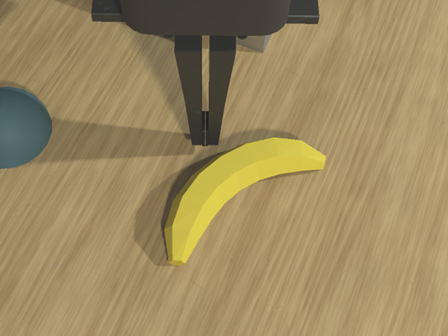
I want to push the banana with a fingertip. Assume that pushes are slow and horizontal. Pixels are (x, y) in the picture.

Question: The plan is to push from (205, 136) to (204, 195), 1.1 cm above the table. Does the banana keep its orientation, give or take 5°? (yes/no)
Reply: no
